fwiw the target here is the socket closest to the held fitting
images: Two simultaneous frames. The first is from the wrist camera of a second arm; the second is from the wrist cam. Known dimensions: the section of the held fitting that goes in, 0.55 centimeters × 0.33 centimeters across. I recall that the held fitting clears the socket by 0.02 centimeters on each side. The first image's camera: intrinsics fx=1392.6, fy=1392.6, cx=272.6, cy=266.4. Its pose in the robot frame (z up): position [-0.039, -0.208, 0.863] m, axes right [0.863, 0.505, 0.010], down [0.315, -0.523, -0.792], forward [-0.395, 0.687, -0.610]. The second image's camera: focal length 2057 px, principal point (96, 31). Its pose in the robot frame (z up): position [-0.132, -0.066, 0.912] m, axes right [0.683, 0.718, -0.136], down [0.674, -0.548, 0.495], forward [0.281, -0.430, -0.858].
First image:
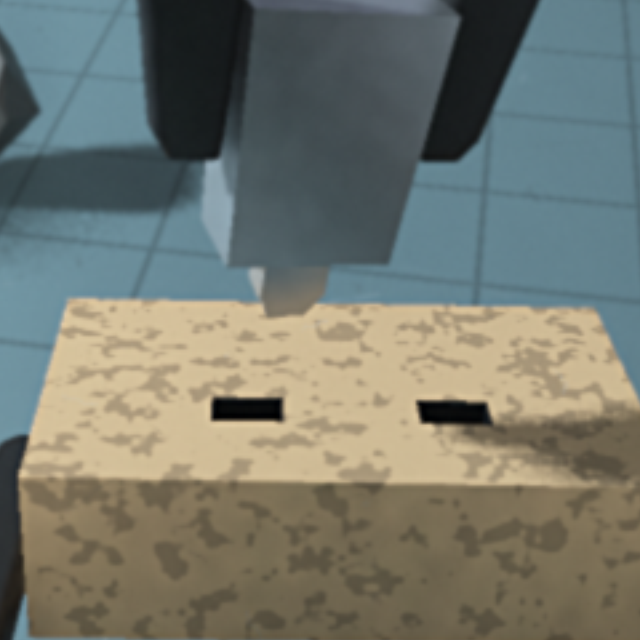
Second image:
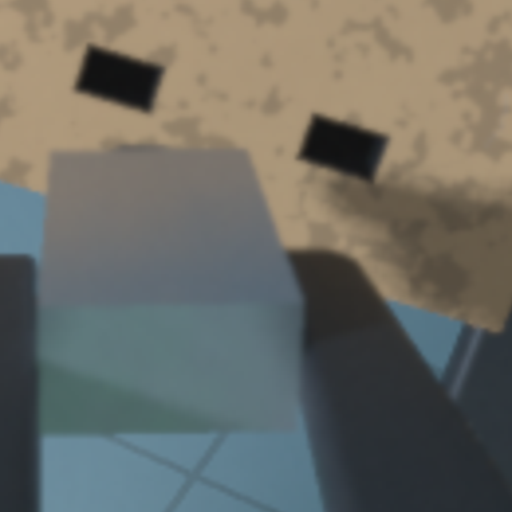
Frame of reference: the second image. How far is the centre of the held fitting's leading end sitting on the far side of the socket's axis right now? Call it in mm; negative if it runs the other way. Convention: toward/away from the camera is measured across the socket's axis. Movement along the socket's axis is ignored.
2
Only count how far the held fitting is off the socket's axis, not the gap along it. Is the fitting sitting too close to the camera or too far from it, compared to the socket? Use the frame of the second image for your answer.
Too far
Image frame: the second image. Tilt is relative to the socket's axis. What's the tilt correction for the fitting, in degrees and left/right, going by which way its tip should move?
6° right
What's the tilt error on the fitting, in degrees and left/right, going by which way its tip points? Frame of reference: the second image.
6° left
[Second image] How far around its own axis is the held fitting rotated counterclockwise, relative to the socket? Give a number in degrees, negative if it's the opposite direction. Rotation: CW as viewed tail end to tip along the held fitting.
17
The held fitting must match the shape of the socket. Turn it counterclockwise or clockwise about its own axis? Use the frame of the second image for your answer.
Clockwise
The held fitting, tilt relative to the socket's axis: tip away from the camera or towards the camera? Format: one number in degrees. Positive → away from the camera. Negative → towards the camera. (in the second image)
-5
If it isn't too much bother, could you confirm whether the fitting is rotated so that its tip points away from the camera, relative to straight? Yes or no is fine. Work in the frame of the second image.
No
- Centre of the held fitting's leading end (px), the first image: (282, 310)
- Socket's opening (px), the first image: (247, 408)
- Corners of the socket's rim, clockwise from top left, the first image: (213, 397), (281, 398), (281, 420), (212, 419)
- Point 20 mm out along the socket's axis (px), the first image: (251, 193)
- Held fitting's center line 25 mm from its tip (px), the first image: (333, 21)
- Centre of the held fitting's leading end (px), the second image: (142, 156)
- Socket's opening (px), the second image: (119, 79)
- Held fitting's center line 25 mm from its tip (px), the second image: (166, 348)
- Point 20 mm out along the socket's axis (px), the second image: (104, 178)
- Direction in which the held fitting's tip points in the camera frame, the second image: [-0.04, -0.41, 0.91]
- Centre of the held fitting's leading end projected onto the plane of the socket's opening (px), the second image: (147, 106)
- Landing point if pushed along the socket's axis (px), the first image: (278, 418)
